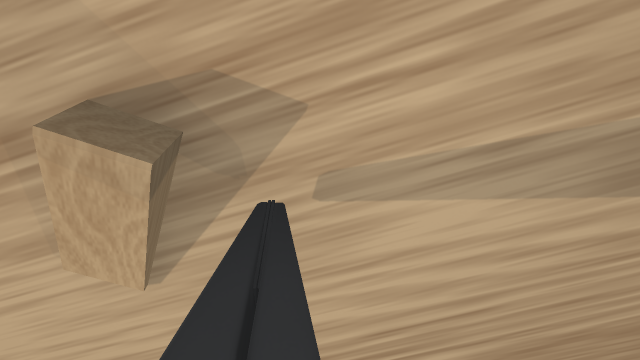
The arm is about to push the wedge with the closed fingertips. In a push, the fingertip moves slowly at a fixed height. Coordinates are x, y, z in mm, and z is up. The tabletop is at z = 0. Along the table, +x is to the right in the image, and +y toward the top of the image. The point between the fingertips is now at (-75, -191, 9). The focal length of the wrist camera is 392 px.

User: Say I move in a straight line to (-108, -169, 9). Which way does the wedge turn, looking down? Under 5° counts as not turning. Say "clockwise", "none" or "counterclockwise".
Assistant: counterclockwise

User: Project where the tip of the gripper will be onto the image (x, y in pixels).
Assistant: (132, 136)

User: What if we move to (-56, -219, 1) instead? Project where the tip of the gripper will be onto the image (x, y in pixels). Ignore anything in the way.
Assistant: (337, 273)
